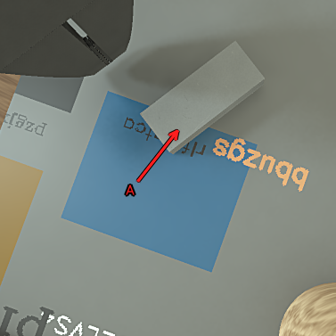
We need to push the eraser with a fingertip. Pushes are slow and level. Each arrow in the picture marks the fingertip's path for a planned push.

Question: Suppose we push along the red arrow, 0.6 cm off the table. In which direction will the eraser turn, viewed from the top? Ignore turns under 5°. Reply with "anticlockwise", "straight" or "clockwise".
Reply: straight

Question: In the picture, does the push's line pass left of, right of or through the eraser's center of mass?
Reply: Through it

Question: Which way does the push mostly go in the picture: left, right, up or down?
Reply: up

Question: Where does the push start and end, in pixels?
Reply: From [138, 180] to [177, 131]
